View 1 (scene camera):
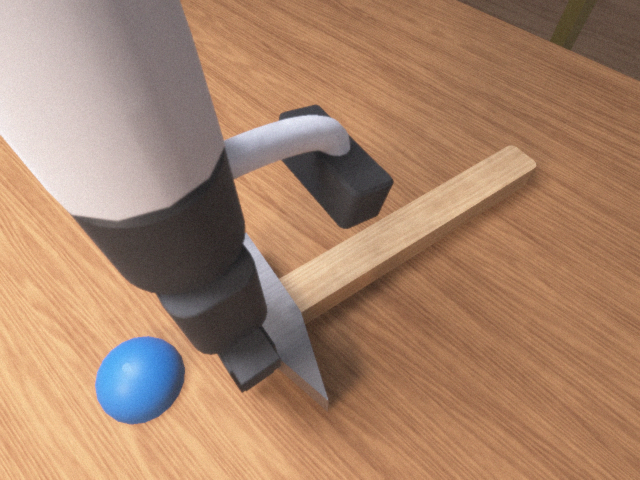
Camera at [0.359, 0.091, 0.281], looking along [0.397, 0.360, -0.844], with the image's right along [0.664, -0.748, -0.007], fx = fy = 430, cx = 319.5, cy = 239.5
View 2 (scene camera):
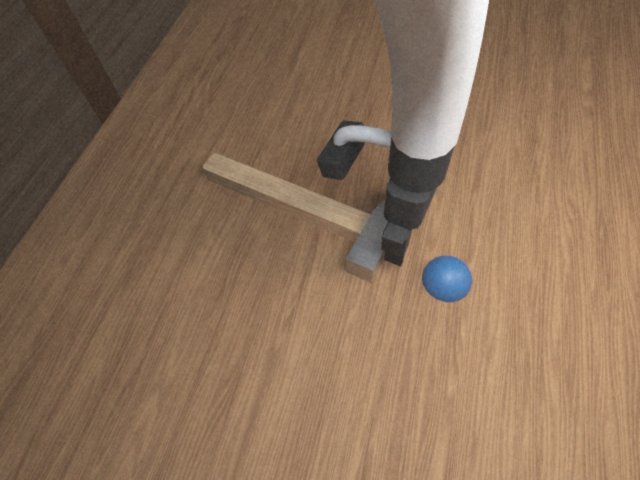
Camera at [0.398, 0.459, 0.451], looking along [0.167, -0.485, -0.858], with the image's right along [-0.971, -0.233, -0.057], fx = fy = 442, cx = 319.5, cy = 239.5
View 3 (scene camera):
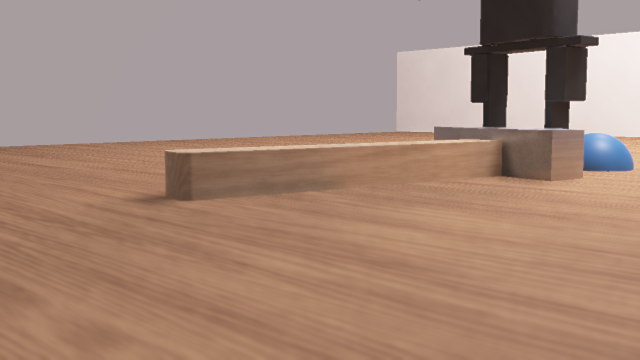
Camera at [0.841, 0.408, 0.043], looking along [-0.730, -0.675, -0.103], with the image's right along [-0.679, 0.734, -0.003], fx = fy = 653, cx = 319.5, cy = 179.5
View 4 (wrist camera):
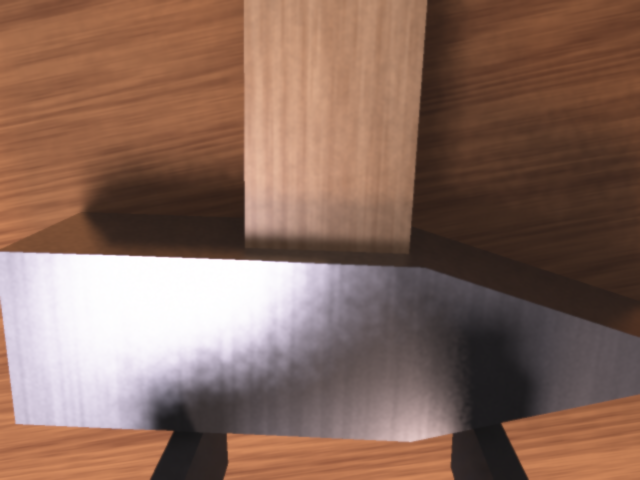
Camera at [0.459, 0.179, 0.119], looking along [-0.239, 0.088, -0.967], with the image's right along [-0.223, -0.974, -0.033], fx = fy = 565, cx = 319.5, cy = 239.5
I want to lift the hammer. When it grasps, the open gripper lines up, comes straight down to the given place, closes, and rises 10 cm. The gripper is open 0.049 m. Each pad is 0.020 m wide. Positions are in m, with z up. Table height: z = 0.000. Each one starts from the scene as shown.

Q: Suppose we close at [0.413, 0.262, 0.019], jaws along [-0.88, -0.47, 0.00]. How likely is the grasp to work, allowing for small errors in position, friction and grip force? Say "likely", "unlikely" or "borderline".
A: unlikely

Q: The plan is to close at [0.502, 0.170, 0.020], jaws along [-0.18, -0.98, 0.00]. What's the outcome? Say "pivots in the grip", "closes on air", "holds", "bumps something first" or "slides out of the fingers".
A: pivots in the grip
